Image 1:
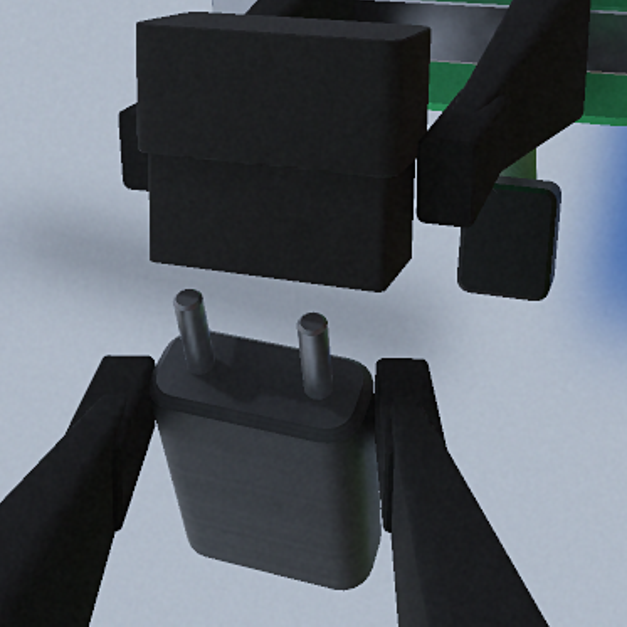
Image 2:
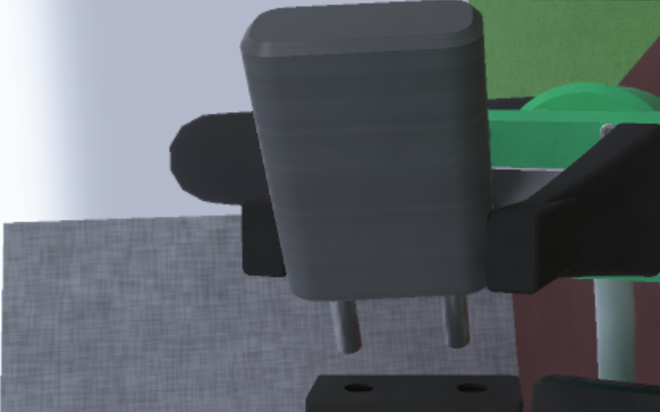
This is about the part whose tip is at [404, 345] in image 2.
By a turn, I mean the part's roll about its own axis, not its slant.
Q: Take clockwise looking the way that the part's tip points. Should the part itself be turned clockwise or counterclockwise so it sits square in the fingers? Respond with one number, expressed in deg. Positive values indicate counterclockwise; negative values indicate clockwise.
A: -17
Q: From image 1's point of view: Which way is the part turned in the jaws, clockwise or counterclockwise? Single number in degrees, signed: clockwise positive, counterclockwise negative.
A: +17
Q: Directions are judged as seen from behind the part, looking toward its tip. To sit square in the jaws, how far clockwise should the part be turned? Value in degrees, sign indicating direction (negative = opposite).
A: +17
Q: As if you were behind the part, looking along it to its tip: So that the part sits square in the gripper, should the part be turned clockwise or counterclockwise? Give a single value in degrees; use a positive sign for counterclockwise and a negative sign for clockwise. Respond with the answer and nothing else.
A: -17
